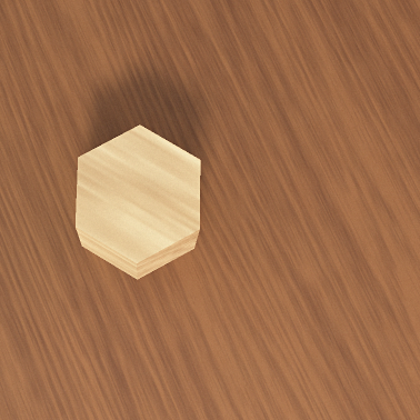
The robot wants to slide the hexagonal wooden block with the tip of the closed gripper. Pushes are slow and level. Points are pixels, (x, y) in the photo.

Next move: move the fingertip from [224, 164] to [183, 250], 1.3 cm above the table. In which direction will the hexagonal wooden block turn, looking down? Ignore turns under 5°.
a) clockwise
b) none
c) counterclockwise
a

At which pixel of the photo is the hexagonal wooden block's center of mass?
[138, 204]

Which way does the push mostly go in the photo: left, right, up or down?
down
